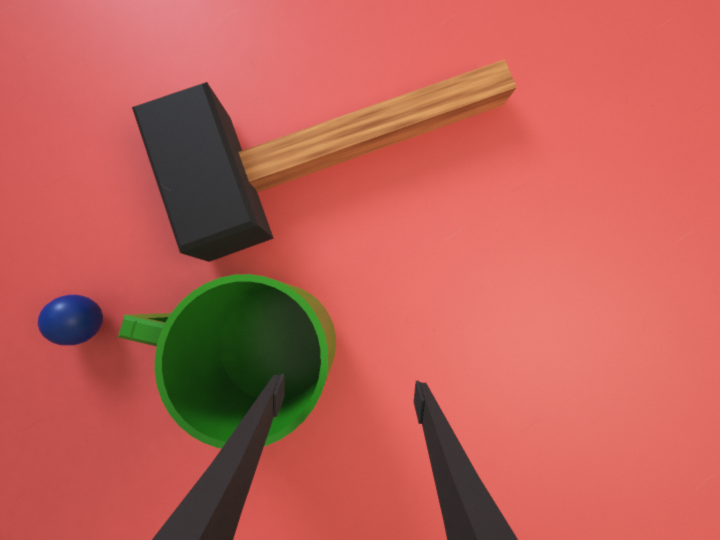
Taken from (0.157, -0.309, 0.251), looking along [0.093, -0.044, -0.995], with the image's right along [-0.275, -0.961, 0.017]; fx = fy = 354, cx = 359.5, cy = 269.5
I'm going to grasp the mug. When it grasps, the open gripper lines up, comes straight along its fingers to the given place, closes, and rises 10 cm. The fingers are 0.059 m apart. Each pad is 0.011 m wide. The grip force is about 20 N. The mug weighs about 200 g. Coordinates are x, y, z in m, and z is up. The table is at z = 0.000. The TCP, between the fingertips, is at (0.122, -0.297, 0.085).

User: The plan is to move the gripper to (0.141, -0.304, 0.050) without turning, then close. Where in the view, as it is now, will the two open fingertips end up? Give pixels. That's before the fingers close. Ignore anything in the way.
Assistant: (300, 333) and (406, 338)

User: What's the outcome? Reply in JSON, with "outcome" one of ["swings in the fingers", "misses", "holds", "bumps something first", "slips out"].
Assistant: {"outcome": "holds"}
